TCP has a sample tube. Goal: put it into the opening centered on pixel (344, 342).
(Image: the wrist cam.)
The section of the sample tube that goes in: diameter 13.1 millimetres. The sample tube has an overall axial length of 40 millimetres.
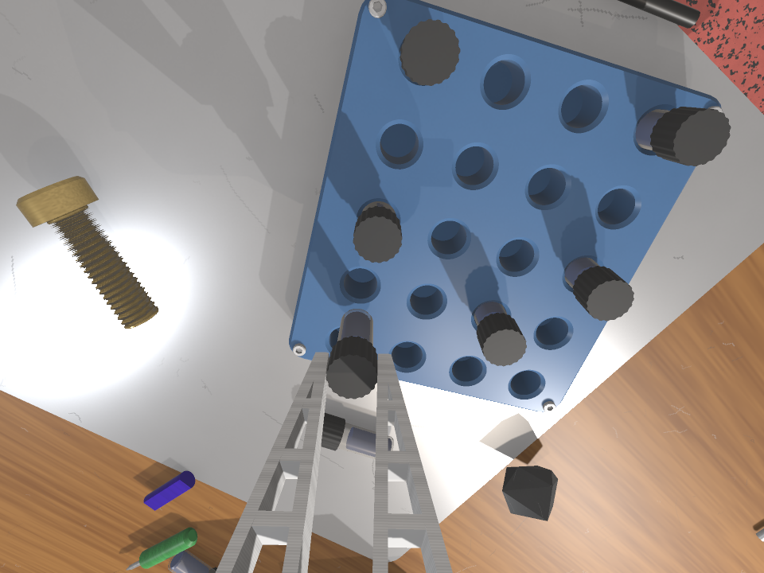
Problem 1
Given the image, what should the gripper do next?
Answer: Swing the sample tube's rear end 4.9 degrees away from the camera, pivoting on its tip. Move the sample tube 0.0042 m left and 0.0148 m away from the camera. Then slide it straight in.

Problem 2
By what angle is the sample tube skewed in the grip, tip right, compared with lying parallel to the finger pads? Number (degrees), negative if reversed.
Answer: -0.9
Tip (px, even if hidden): (357, 322)
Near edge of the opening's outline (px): (346, 328)
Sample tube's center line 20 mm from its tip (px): (354, 346)
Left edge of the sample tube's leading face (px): (342, 320)
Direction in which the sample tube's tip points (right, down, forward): [-0.01, -0.35, 0.94]

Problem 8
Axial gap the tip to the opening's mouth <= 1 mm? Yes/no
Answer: No
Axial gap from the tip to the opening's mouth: 0.0071 m
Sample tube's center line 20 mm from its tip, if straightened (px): (354, 350)
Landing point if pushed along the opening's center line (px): (358, 313)
